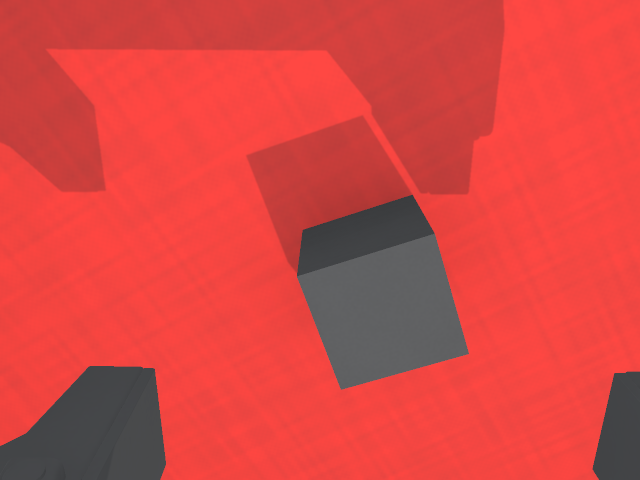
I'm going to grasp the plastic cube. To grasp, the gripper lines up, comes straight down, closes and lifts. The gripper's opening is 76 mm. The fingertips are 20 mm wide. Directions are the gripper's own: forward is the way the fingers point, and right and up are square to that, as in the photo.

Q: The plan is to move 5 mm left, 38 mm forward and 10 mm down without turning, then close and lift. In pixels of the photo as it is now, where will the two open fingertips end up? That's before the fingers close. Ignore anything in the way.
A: (190, 348) and (499, 351)

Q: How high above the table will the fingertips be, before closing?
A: 16 mm

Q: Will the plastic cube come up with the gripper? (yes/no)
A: yes

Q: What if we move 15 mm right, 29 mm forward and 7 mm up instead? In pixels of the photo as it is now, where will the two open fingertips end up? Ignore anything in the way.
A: (265, 303) and (613, 306)

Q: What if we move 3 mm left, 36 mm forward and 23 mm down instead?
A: (200, 399) and (502, 402)
